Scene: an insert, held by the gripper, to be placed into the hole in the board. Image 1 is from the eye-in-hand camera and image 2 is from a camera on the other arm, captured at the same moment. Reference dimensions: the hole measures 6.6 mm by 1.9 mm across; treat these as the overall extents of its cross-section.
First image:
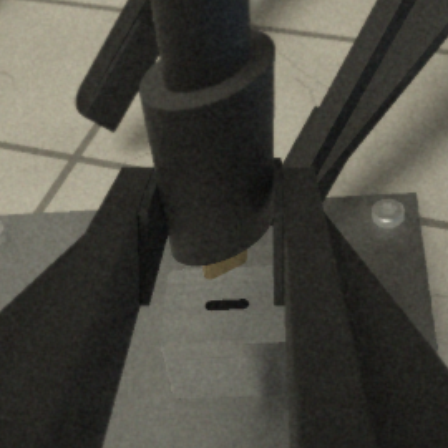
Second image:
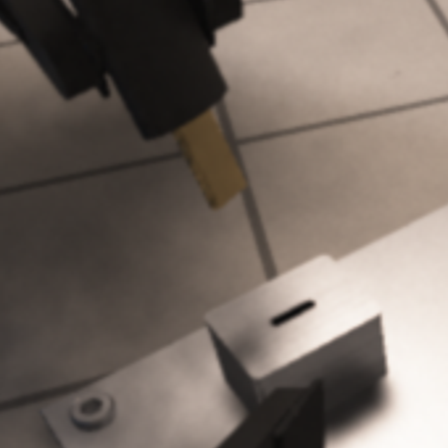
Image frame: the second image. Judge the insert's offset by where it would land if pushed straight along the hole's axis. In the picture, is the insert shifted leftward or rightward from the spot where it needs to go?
It's shifted leftward.

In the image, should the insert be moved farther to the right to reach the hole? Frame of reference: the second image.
Yes

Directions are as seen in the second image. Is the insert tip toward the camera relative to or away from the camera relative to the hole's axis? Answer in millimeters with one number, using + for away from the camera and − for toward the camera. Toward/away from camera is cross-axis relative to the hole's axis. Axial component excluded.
5.7

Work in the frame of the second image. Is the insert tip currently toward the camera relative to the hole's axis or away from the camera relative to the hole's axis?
away

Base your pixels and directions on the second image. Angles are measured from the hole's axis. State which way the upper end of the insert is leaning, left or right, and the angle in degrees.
Left, 12 degrees

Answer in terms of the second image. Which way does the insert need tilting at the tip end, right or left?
Left

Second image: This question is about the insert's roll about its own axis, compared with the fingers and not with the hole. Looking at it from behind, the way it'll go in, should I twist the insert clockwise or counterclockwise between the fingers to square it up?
clockwise

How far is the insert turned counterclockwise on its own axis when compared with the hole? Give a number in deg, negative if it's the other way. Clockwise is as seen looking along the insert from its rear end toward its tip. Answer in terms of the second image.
28

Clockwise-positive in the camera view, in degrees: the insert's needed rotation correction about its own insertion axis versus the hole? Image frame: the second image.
28°

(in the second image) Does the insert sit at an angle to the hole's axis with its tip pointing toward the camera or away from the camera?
toward
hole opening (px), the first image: [227, 304]
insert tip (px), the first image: [225, 266]
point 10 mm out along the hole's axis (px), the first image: [219, 259]
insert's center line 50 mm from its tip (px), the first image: [207, 65]
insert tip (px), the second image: [229, 197]
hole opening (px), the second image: [293, 313]
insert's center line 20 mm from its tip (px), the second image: [152, 44]
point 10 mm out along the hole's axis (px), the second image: [280, 257]
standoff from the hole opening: 16.3 mm
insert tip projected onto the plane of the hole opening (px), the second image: [253, 290]
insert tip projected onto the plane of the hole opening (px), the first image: [238, 342]

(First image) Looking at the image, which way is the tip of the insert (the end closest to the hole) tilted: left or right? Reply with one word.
left
